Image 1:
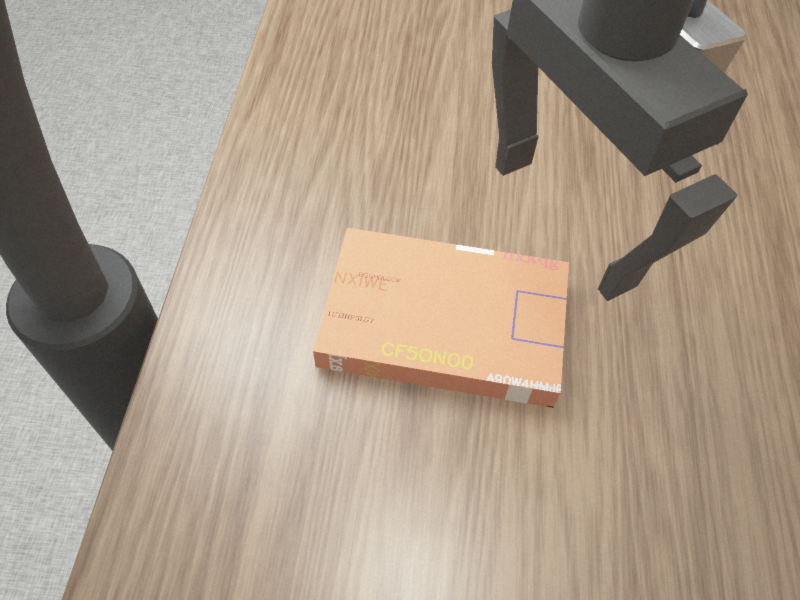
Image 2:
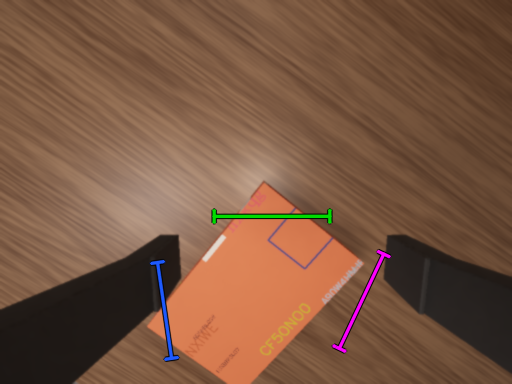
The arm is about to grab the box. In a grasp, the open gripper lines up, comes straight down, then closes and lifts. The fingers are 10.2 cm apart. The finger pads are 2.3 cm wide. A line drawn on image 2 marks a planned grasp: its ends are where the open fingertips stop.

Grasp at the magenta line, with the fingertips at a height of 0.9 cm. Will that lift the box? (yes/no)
no
